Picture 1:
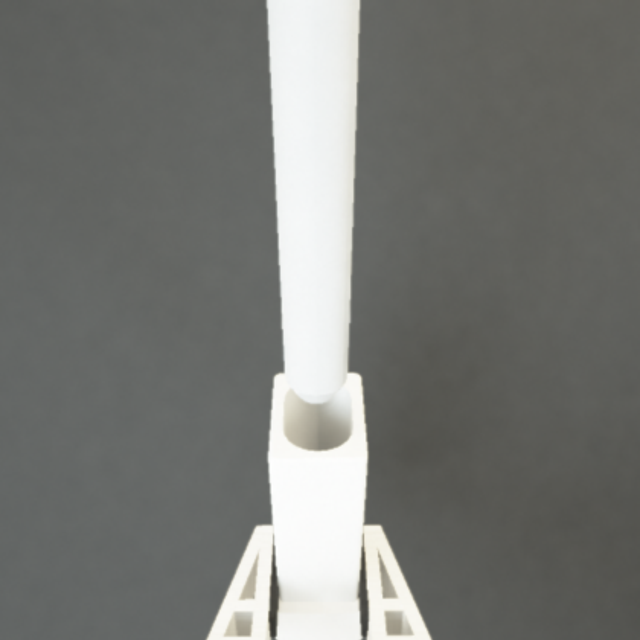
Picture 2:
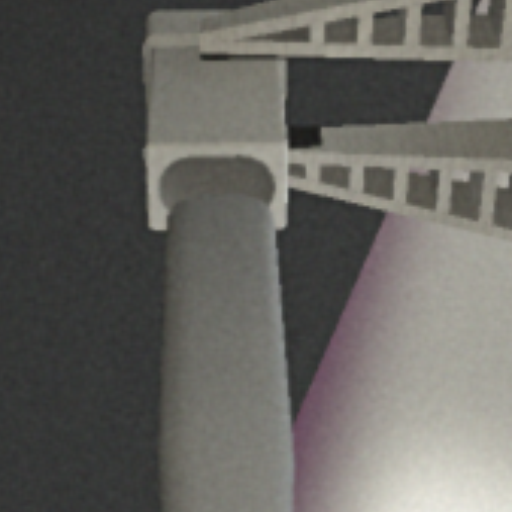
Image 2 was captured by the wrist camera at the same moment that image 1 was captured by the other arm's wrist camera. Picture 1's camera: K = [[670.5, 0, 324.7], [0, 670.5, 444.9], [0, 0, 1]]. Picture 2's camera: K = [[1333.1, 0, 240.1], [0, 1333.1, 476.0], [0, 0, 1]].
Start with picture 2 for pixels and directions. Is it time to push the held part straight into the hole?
Yes. It's lined up and straight, so push it straight in.
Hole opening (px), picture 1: [317, 413]
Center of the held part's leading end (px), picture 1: [316, 383]
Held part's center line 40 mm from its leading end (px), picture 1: [314, 94]
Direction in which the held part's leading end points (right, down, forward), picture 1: [0.00, 0.73, 0.68]
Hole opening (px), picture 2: [216, 188]
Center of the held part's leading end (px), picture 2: [220, 210]
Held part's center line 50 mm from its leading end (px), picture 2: [224, 419]
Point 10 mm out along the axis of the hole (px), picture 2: [217, 222]
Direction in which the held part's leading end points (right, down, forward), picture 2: [-0.02, -0.65, 0.76]
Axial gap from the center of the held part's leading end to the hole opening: 6.2 mm
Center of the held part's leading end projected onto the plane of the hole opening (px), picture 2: [219, 189]
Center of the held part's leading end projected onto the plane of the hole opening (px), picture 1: [316, 414]
